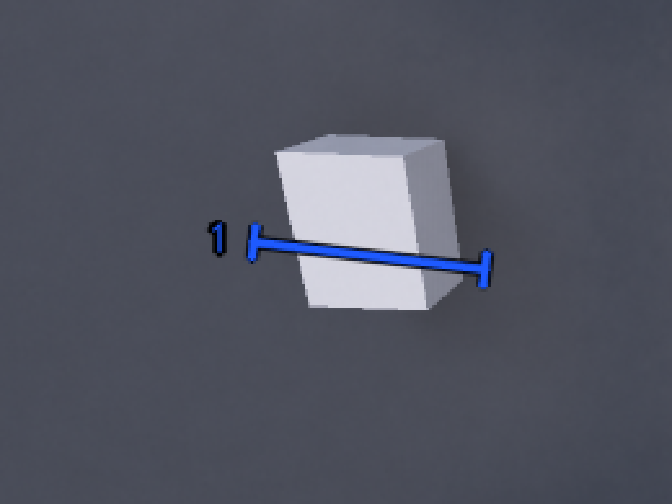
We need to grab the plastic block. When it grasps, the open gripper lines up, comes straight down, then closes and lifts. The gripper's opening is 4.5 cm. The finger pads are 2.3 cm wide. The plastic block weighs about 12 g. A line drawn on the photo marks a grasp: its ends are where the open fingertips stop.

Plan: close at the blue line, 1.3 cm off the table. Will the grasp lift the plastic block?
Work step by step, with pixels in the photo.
Open fingertips: [253, 242] and [485, 269]
Way in: clear.
The fingers overlap it by 0.6 cm from their tips.
Width at the pads: 2.3 cm
Once gripped, the pads press on it head-on.
Weight: about 12 g
Center of mass: [377, 221], 0.6 cm horizontally from the middle of where it's gripped
The pads can hold that.
Answer: Yes.
